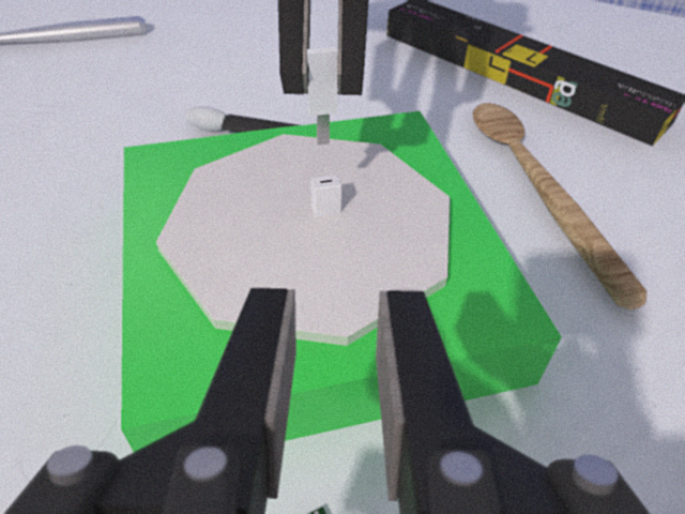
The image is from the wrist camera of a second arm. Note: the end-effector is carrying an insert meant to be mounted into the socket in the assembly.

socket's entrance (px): (326, 181)
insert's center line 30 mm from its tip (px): (322, 67)
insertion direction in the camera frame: [-0.02, 0.69, 0.73]
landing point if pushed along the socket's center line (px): (323, 183)
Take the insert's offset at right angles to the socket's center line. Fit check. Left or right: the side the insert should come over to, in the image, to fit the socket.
Right
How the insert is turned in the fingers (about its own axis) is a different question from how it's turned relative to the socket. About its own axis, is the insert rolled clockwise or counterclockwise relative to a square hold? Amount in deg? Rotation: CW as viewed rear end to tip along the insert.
Unclear from this view: probably between 9 degrees counterclockwise and 44 degrees counterclockwise. I'd look again from closer, or from another side.
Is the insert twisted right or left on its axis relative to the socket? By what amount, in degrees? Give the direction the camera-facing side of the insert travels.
Unclear from this view: somewhere between 10 degrees left and 25 degrees right. I'd look again from closer, or from another side.
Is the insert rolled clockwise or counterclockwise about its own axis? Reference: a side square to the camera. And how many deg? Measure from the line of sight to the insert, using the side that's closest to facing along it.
Unclear from this view: probably between 2 degrees clockwise and 33 degrees counterclockwise. A closer look or another angle would help.
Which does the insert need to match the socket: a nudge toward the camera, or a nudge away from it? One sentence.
It needs a nudge away from the camera.
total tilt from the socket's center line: 1 degree
